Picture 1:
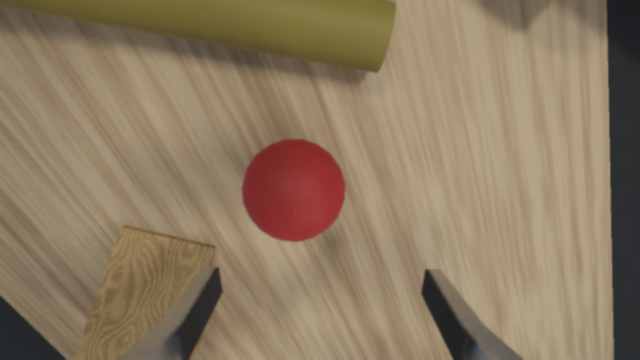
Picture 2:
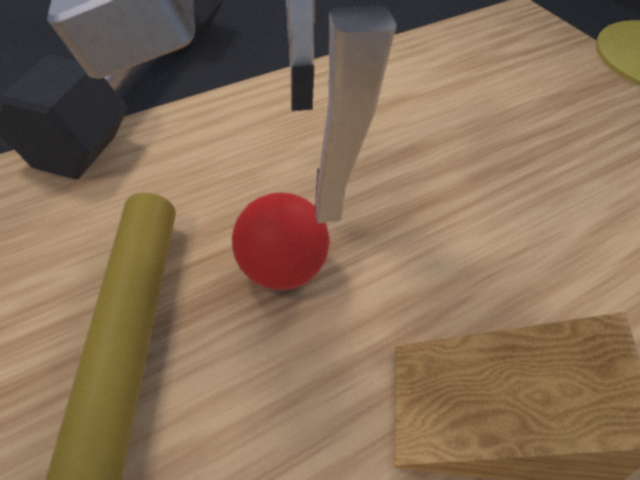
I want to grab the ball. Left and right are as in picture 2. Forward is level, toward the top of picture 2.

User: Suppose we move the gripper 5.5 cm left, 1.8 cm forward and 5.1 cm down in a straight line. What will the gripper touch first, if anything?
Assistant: The ball
